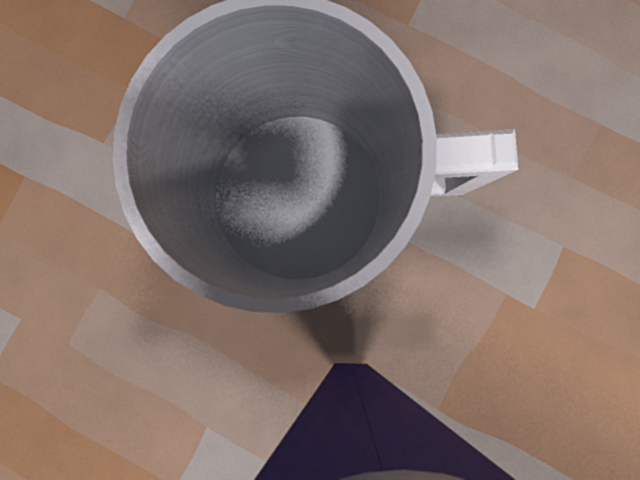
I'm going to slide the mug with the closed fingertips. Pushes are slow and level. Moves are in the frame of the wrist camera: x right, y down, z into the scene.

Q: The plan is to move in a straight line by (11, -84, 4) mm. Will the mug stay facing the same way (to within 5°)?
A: No.
